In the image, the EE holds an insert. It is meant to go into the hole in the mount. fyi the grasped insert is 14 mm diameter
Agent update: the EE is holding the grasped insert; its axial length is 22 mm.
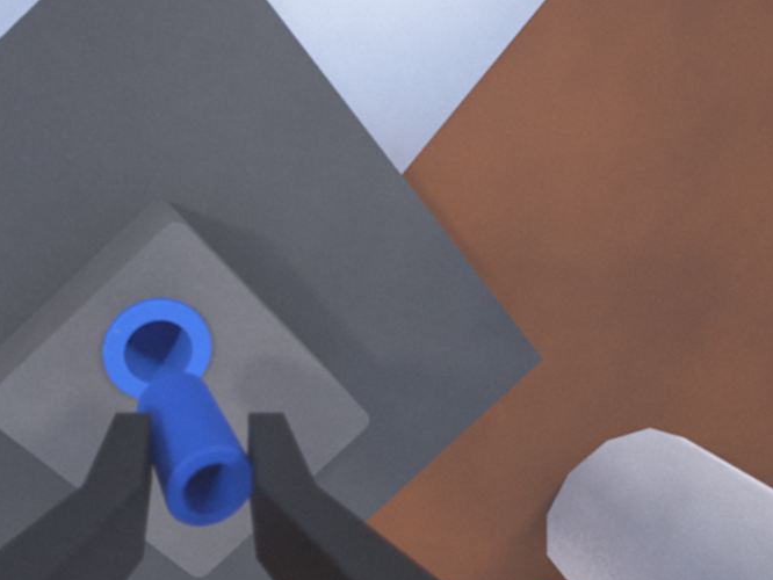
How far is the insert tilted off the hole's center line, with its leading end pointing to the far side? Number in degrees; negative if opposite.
-5

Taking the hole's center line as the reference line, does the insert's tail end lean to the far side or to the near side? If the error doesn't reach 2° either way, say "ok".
far side

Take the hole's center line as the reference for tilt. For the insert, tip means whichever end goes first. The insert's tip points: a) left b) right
a
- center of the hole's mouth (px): (158, 352)
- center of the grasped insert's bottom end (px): (174, 406)
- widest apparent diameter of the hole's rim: 70 px
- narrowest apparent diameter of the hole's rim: 63 px
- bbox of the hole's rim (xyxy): [124, 320, 192, 383]
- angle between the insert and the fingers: 17°
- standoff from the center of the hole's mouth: 22.8 mm
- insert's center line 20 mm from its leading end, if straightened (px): (194, 475)
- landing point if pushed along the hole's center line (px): (158, 352)
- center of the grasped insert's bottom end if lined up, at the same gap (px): (174, 405)
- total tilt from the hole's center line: 7°
